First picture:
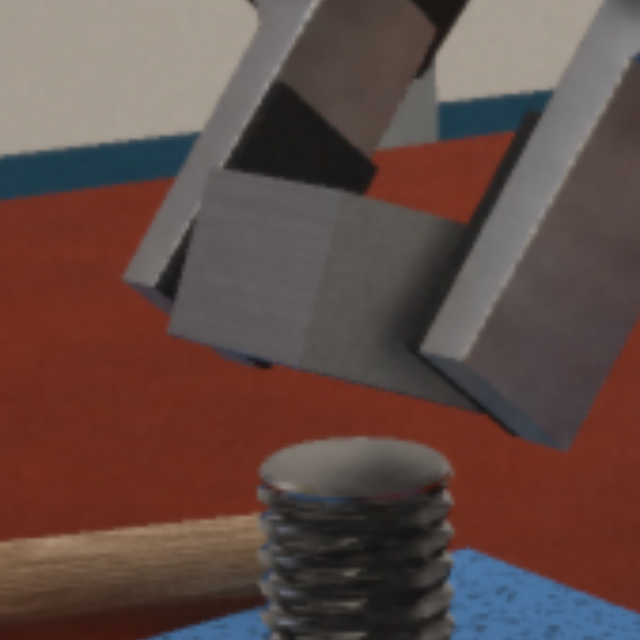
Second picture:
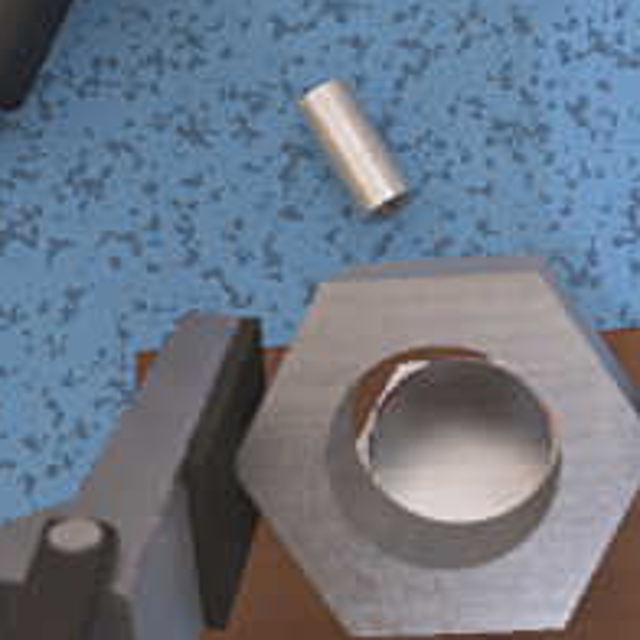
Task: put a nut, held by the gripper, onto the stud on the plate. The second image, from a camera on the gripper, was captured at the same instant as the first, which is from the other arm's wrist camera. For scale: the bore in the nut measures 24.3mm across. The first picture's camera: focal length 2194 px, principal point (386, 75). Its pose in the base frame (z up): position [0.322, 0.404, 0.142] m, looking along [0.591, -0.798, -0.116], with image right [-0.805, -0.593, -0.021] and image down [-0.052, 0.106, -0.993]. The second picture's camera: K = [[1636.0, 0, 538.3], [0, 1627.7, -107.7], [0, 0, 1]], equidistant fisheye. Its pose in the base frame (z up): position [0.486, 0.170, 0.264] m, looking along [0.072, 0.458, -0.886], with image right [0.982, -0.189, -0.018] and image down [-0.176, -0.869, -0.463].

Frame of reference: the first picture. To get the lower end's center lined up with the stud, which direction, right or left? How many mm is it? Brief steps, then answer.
Lower end at (343, 377), stud at (354, 462)
Gap along the axis ≈ 10.8 mm
Pushed straight on, it lands at (345, 465)
Its miss has a component of 9.0 px left
Scale that way ≈ 8.32 px/mm
Offset = 9.0 / 8.32 = 1.1 mm
Answer: Right, 1.1 mm
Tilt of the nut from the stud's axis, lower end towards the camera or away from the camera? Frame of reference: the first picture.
Towards
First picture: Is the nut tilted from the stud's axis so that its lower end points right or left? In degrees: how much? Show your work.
Lower end at (343, 377)
20 mm back along its center line: (383, 216)
If it were straight, that would be at (339, 213)
The difference has a component of 44.3 px right
At about 8.37 px/mm, that's 44.3 / 8.37 = 5.3 mm
Its upper end leans asin(5.3 / 20) = 15° that way, so its lower end points left
Answer: Left, 15°
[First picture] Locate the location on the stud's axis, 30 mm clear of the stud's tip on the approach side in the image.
(348, 218)
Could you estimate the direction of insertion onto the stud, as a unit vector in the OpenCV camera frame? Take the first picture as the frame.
[0.02, 0.99, 0.12]
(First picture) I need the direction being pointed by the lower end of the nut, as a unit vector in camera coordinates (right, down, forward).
[-0.24, 0.96, -0.12]
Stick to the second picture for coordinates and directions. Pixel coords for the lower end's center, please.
(457, 421)
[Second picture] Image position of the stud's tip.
(462, 447)
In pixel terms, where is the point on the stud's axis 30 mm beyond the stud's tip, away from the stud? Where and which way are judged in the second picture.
(444, 406)
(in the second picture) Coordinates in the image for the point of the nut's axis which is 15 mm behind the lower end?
(446, 449)
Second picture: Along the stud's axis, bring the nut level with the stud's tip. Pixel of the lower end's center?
(462, 435)
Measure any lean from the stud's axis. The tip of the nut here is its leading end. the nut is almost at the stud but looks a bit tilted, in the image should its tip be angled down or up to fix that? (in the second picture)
its tip should be angled down.
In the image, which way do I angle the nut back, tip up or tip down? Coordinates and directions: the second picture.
Tip down
